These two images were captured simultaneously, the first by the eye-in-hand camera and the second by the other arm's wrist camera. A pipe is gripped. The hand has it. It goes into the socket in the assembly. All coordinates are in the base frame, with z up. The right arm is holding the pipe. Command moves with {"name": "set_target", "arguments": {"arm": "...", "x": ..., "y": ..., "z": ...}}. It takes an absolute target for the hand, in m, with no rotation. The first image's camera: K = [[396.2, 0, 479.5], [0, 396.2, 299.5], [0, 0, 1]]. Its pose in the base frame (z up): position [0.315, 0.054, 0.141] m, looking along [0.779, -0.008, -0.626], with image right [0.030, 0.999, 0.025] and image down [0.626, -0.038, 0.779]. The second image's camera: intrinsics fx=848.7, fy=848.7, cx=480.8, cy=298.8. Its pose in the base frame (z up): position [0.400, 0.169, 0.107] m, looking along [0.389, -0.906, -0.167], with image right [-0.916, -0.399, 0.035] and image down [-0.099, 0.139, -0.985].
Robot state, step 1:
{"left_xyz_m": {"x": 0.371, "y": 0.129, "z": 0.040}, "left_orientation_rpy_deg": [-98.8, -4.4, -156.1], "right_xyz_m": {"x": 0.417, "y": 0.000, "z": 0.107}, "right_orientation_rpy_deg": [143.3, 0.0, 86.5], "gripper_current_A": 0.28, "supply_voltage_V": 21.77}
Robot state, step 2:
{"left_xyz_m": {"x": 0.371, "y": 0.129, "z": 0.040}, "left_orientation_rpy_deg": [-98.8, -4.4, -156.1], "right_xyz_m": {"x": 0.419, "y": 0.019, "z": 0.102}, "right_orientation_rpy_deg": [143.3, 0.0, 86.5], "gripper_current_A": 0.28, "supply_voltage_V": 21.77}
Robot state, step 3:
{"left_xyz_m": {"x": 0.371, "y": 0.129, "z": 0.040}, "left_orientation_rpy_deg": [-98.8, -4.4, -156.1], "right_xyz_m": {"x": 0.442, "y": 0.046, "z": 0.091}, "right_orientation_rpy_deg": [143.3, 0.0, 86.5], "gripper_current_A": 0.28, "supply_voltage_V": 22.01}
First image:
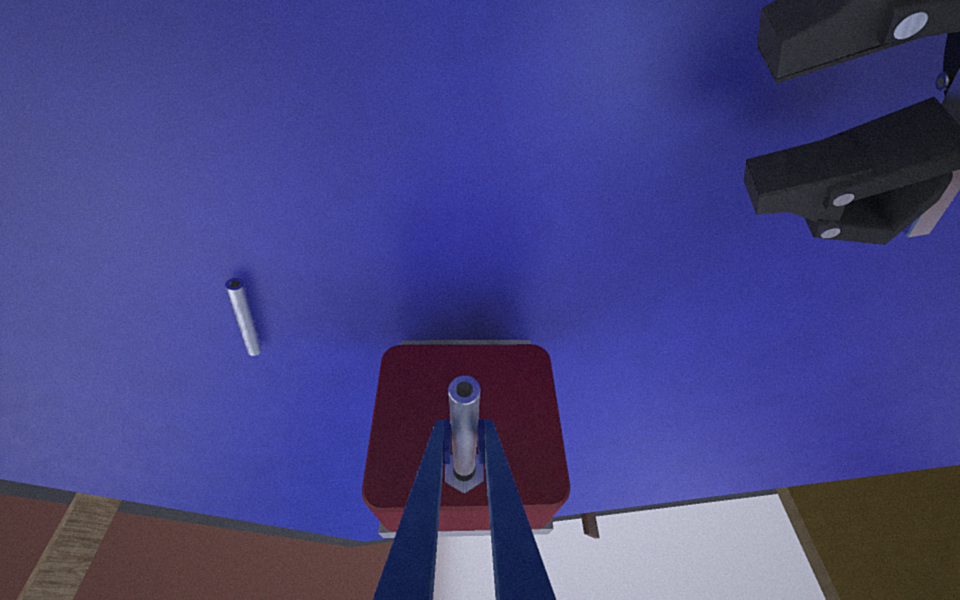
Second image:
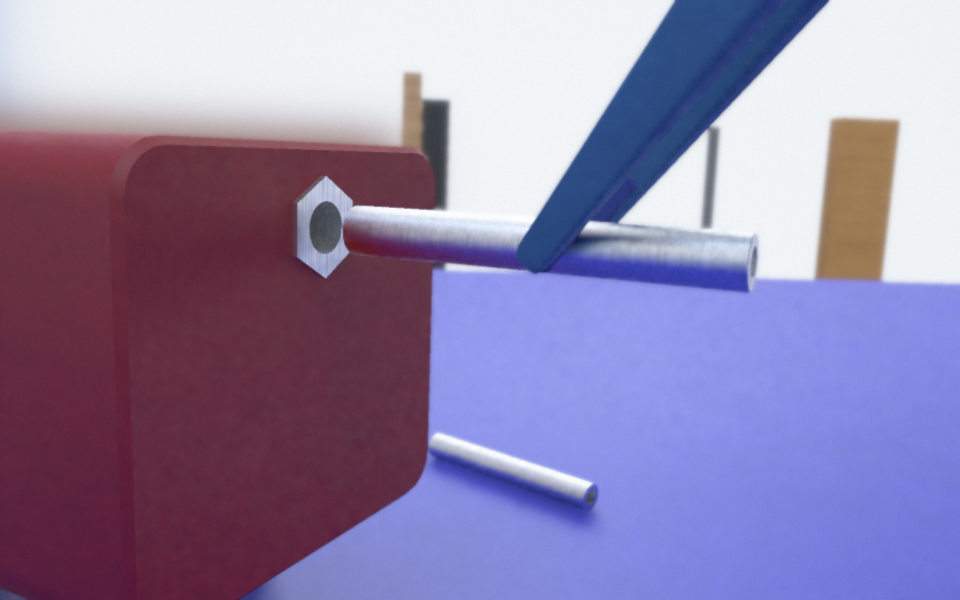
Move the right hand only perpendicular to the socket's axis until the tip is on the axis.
{"name": "set_target", "arguments": {"arm": "right", "x": 0.442, "y": 0.046, "z": 0.091}}
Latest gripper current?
0.28 A
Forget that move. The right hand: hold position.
{"name": "set_target", "arguments": {"arm": "right", "x": 0.442, "y": 0.046, "z": 0.091}}
